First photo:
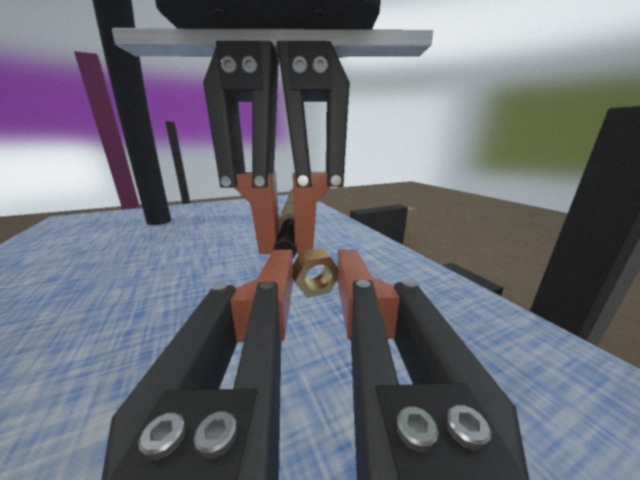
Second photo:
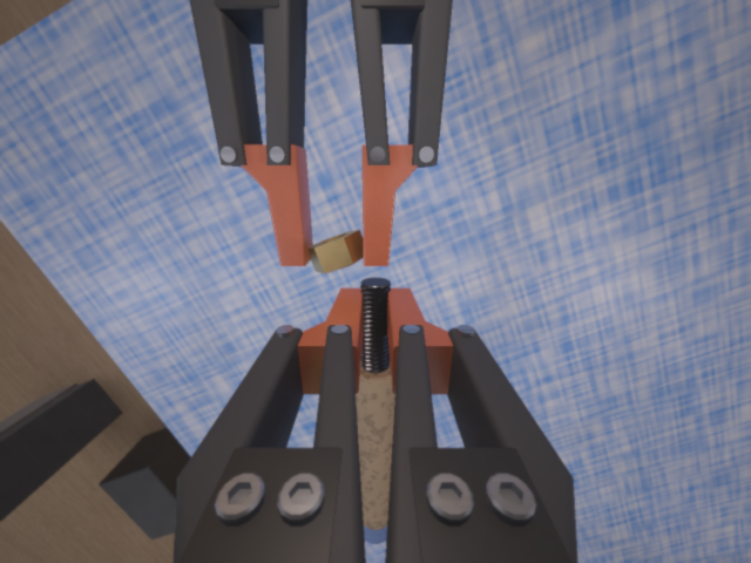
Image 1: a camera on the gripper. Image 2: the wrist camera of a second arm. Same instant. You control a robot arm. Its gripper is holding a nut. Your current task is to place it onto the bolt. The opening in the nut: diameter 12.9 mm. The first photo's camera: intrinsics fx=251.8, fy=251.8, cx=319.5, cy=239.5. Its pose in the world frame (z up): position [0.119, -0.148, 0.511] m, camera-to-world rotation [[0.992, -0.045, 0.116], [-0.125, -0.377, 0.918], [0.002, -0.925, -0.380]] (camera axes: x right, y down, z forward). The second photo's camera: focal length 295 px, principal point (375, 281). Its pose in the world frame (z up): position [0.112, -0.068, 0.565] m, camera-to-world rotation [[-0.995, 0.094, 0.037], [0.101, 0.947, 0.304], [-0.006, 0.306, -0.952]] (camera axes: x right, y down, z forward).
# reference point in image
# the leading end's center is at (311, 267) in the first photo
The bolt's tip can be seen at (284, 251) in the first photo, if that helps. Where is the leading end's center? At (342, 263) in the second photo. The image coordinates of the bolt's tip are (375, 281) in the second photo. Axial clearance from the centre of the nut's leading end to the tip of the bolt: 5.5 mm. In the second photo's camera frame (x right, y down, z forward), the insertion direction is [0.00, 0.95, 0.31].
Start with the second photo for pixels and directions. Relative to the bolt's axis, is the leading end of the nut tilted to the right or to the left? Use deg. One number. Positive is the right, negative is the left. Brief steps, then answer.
Leading end at (342, 263)
10 mm back along its center line: (332, 239)
If it were straight, that would be at (341, 238)
The difference has a component of 8.6 px to the left
At about 2.63 px/mm, that's 8.6 / 2.63 = 3.3 mm
Its back end leans asin(3.3 / 10) = 19° that way, so its leading end points to the right
Answer: +19

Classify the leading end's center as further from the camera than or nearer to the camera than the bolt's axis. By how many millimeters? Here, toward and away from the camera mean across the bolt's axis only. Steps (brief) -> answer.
The second photo: leading end at (342, 263), bolt at (375, 281)
The first photo: leading end at (311, 267), bolt at (284, 251)
Let g be the gap along the axis, d the offset away from the second photo's camera, and s the offset to the right in the second photo
s ≈ -12.7 mm
In the second photo it looks 7.1 mm out along the axis: 0.95 g + 0.31 d + 0.02 s = 7.1
In the first photo it looks 4.3 mm out along the axis: 0.43 g + 0.85 d + 0.3 s = 4.3
Solving: g = 5.5 mm, d = 6.7 mm
Answer: 6.7 mm further
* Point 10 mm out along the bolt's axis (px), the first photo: (282, 260)
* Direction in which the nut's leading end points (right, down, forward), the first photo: [-0.35, -0.37, 0.86]
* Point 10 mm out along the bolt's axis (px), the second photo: (375, 255)
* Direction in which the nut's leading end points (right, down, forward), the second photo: [0.33, 0.91, 0.27]
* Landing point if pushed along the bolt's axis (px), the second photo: (342, 276)
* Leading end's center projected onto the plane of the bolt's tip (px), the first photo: (311, 261)

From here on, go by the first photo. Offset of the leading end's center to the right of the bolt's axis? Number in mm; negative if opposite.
+13.9

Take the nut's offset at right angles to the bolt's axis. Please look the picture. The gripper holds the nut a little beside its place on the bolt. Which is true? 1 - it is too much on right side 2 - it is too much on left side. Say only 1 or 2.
1
